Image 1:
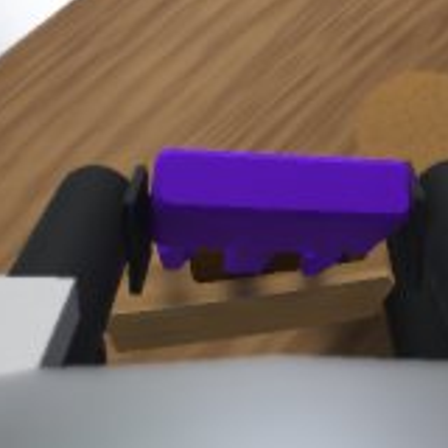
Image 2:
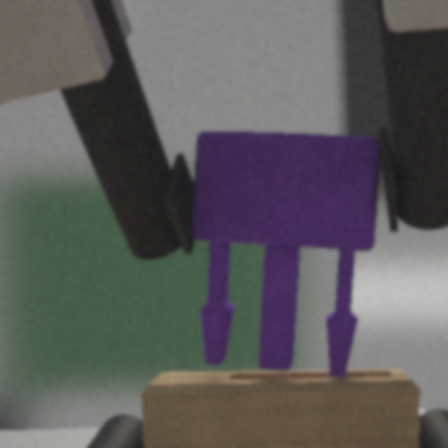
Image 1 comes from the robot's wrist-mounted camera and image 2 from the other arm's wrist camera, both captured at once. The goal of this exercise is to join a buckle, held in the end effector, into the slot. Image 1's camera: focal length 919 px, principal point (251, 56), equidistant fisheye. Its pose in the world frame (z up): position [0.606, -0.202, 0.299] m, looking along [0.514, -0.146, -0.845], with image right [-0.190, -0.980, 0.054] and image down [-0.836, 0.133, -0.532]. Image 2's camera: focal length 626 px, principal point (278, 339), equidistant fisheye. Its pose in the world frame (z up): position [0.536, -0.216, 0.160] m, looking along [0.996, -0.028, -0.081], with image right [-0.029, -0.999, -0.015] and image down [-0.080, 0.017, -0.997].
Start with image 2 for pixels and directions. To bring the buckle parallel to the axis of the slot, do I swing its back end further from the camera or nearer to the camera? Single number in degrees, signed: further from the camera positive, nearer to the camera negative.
6
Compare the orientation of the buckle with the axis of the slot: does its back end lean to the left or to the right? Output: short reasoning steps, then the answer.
Leading end at (276, 367)
30 mm back along its center line: (284, 214)
If it were straight, that would be at (273, 215)
The difference has a component of 11.5 px to the right
At about 5.21 px/mm, that's 11.5 / 5.21 = 2.2 mm
Its back end leans asin(2.2 / 30) = 4° that way, so its leading end points to the left
=> right
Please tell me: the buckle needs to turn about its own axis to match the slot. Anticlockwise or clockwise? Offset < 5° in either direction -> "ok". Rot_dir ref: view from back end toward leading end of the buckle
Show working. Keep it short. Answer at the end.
Across its leading end, its midline runs from (208, 360) to (346, 373)
Matched to the slot, that would run from (206, 363) to (345, 370)
So it's rolled about 9° clockwise
=> anticlockwise
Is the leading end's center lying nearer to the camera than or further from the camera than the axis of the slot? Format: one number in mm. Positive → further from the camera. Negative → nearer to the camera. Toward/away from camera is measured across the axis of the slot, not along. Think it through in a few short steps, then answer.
Image 2: leading end at (276, 367), slot at (311, 375)
Image 1: leading end at (241, 257), slot at (279, 253)
Let g be the gap along the axis, d the offset away from image 2's camera, and s the offset to the right in image 2
s ≈ -7.0 mm
In image 2 it looks 1.6 mm out along the axis: 0.98 g + 0.17 d = 1.6
In image 1 it looks -2.5 mm out along the axis: 0.32 g + 0.87 d + 0.37 s = -2.5
Solving: g = 1.7 mm, d = -0.5 mm
=> -0.5
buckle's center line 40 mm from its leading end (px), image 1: (280, 195)
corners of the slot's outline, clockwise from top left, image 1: (187, 246), (361, 222), (369, 259), (193, 284)
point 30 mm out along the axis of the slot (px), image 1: (296, 192)
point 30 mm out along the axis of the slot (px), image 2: (309, 223)
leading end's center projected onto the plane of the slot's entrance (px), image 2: (276, 376)
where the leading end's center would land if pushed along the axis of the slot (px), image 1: (241, 260)
